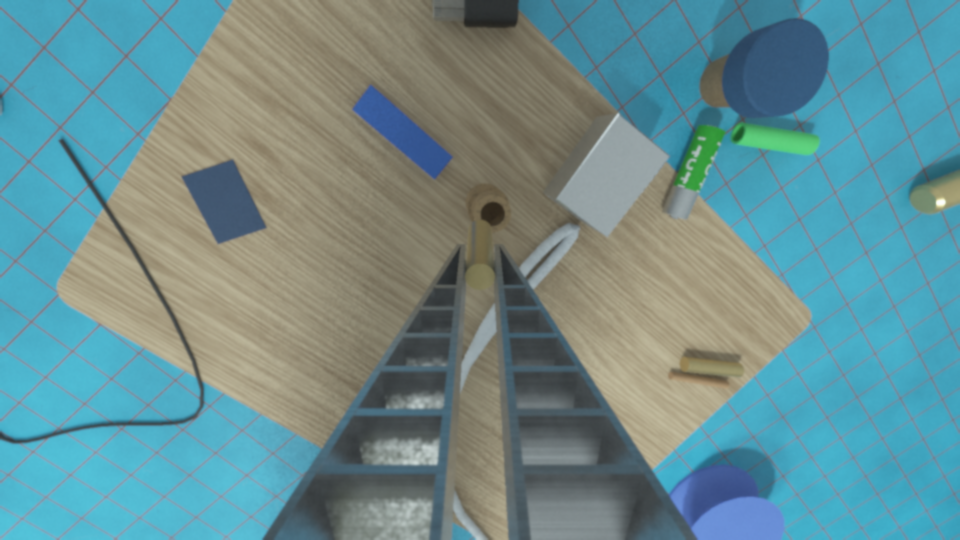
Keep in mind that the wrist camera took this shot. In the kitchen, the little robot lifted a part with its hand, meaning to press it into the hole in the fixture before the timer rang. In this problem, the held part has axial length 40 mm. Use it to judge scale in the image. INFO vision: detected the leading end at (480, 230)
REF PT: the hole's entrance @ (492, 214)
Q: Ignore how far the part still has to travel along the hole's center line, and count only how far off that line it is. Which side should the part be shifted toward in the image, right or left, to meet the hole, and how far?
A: Right, 8 mm

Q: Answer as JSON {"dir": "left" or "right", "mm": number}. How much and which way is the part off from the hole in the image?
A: {"dir": "left", "mm": 8}

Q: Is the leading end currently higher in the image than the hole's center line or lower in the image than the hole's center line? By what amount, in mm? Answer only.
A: 2 mm lower

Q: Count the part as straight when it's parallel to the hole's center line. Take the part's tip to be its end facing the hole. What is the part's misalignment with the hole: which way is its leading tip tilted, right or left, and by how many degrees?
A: Right, 4.8 degrees

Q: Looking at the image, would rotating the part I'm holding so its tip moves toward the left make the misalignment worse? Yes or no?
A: No

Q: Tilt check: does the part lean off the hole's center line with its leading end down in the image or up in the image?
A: up

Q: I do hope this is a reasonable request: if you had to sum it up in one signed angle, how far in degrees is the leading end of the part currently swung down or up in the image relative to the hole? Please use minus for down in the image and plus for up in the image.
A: +10.3°
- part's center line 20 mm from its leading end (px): (480, 251)
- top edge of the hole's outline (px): (492, 201)
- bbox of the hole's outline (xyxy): [480, 201, 505, 226]
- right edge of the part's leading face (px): (491, 231)
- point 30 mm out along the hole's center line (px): (501, 226)
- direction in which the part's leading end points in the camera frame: [0.00, -0.46, 0.89]

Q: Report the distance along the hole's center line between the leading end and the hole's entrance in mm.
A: Can't tell exactly when looking along the axis: about 23 to 43 mm. A look from the side would help.
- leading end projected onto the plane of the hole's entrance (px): (475, 219)
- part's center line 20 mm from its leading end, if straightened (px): (484, 242)
